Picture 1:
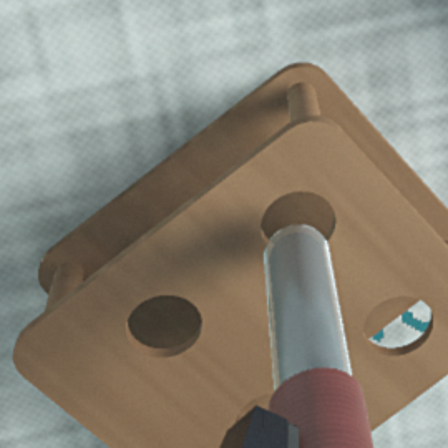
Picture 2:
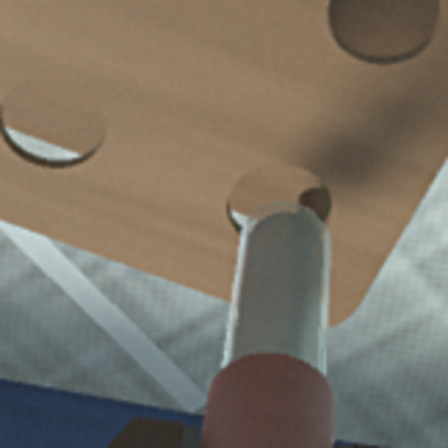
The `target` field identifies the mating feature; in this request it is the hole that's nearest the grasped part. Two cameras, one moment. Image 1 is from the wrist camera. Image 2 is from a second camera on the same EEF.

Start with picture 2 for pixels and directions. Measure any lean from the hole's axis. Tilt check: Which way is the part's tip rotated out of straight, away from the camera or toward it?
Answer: The tip is rotated 1.7° away from the camera.
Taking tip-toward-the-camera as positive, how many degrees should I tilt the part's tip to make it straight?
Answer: 1.7 degrees
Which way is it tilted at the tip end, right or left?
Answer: right
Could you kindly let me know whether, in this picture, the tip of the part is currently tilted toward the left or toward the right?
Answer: The tip is tilted toward the right.
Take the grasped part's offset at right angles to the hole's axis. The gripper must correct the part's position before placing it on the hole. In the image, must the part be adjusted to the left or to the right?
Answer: To the left
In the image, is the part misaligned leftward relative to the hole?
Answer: No
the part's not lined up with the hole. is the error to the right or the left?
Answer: to the right
